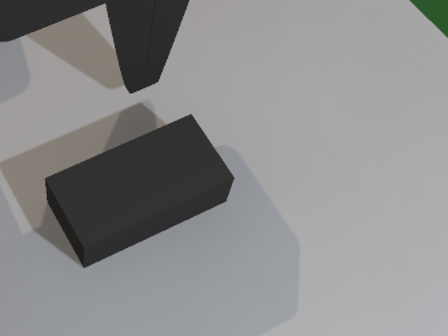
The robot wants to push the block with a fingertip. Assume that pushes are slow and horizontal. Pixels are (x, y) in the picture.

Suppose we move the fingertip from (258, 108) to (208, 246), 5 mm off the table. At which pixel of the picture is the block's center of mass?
(138, 190)

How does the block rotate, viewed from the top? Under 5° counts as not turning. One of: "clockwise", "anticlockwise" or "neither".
clockwise
